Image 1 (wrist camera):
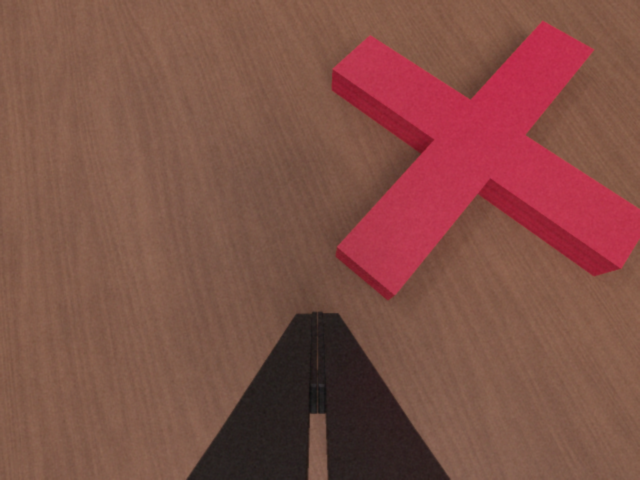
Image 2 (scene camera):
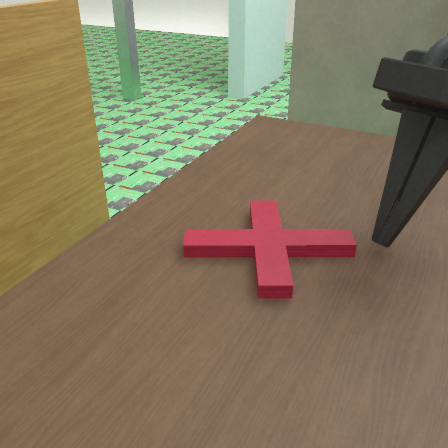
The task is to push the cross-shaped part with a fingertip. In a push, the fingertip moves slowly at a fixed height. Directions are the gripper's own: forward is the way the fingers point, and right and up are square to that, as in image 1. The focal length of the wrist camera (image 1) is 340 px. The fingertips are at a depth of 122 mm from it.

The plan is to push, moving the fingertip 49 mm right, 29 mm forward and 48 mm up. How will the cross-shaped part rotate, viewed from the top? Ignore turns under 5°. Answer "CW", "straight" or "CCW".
straight
